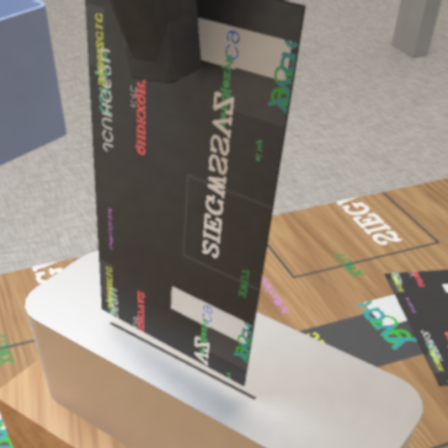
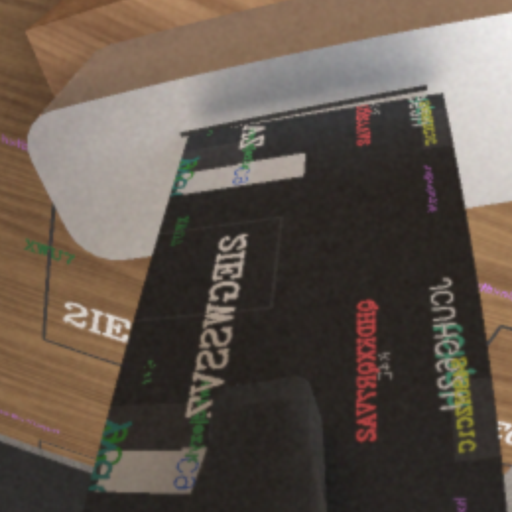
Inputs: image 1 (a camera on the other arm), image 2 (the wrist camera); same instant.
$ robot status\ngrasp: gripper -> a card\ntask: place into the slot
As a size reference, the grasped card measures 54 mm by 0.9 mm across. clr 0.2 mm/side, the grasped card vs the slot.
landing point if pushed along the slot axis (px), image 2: [313, 107]

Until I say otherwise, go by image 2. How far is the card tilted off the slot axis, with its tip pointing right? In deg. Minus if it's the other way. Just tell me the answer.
-3

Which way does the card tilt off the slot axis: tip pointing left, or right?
left
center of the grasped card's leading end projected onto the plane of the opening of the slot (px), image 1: [169, 354]

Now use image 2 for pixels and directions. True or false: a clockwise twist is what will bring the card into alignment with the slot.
False
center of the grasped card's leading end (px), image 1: [168, 345]
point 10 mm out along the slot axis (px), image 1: [177, 332]
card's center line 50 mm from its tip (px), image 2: [296, 305]

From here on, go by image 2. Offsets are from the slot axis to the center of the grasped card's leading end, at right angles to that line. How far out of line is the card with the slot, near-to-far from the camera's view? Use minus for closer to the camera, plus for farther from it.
-2 mm

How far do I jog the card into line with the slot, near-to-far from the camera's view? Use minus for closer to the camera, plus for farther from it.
+2 mm
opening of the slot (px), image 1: [178, 358]
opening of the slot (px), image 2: [299, 111]
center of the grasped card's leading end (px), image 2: [312, 114]

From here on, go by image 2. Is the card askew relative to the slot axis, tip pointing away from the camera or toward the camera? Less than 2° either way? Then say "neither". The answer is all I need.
toward

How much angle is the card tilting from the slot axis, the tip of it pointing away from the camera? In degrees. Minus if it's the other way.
-6
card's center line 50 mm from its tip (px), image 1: [176, 170]
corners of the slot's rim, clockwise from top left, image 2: [183, 131], [421, 85], [422, 91], [185, 136]
